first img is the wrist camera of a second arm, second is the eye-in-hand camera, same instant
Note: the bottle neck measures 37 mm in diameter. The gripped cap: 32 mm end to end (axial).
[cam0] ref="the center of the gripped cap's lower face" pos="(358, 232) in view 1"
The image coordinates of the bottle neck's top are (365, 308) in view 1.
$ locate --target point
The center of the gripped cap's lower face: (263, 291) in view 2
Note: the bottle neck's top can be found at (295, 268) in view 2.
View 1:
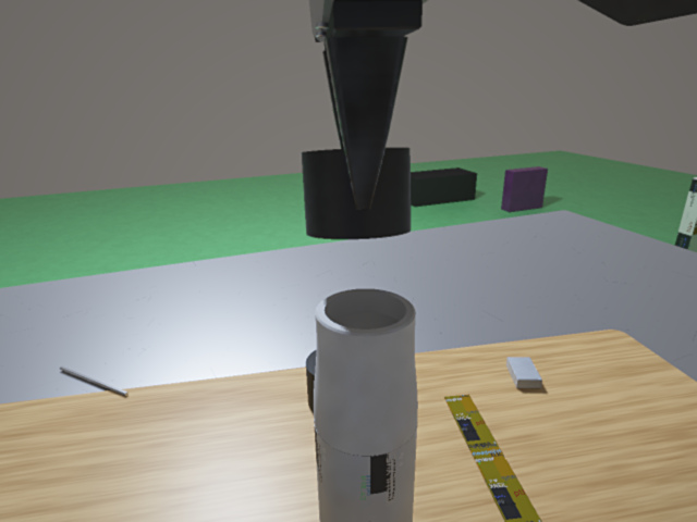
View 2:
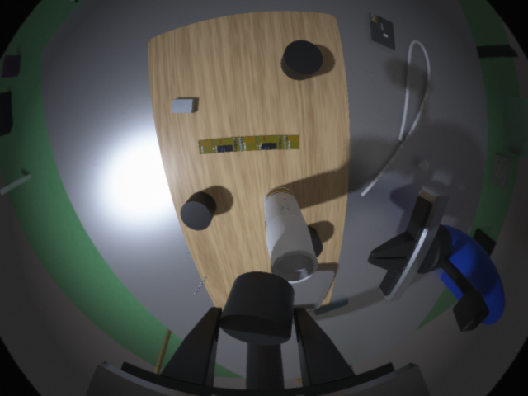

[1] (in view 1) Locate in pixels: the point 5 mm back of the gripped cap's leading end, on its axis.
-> (358, 219)
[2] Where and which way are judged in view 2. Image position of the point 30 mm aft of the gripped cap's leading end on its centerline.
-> (254, 330)
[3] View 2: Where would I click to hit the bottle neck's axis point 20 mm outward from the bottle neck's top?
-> (299, 288)
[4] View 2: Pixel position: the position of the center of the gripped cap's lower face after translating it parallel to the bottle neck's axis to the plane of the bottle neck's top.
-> (262, 269)
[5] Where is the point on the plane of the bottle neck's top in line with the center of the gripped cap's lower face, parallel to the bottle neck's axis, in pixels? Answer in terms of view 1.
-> (358, 281)
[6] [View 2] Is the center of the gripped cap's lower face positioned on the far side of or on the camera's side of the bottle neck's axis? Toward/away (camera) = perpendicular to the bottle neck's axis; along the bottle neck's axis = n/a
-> Camera's side
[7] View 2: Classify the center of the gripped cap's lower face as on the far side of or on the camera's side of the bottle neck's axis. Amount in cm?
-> Camera's side, 0.4 cm
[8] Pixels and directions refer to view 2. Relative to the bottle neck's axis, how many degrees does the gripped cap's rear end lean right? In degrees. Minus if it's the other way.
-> -11
